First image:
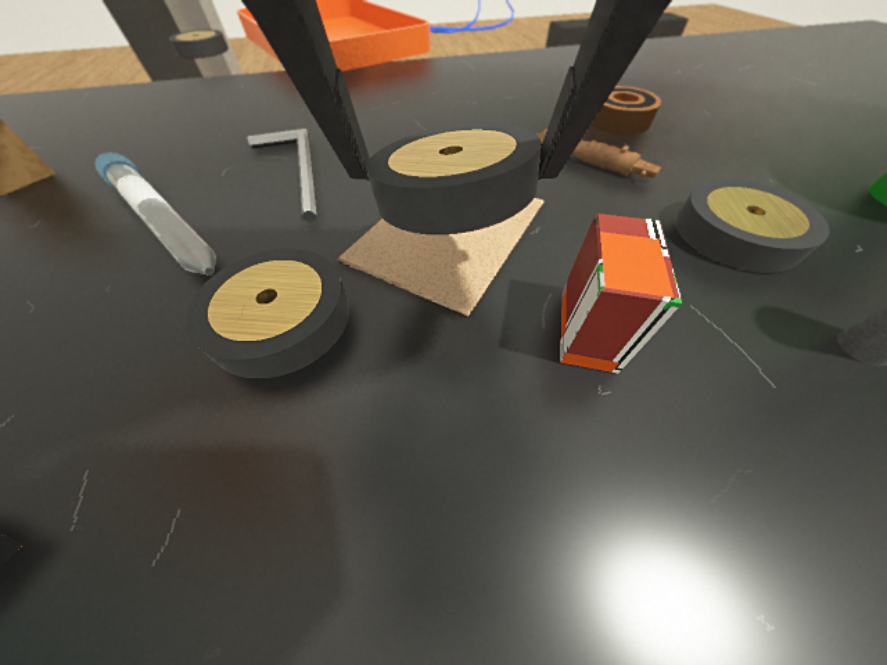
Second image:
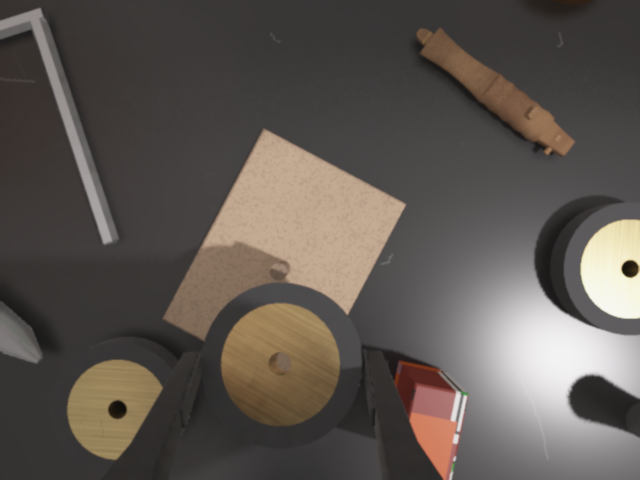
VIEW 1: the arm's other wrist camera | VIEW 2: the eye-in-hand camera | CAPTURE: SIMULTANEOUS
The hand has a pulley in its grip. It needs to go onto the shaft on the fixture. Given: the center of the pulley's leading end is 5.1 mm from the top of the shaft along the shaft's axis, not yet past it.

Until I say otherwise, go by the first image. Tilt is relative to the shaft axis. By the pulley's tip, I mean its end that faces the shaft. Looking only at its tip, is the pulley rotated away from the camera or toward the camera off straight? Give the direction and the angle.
Toward the camera, 7°
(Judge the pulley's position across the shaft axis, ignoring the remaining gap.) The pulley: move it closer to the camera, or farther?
Farther
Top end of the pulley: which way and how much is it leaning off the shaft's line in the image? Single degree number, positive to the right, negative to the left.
-7°
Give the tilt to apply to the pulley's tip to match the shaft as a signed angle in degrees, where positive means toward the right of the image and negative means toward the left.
-7°
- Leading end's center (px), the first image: (455, 195)
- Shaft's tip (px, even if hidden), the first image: (447, 168)
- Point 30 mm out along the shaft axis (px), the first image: (446, 51)
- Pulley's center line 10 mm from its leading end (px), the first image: (451, 155)
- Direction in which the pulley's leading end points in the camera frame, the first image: [0.13, 0.68, 0.72]
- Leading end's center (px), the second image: (287, 360)
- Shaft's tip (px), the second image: (278, 271)
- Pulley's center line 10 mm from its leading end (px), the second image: (280, 363)
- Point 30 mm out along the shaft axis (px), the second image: (270, 278)
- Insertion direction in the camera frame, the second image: [-0.01, 0.00, 1.00]
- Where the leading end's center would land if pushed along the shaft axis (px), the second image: (287, 356)
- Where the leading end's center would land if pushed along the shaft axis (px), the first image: (455, 211)
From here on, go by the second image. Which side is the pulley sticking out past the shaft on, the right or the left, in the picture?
right
